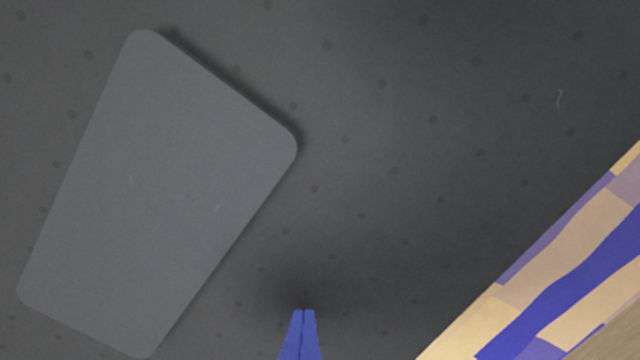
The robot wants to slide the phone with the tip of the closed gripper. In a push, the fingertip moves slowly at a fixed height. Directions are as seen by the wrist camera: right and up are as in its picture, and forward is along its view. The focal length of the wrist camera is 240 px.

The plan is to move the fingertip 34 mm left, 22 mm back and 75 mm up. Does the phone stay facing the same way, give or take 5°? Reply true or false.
false

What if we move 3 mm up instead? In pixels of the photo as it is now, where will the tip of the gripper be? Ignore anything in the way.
[304, 312]
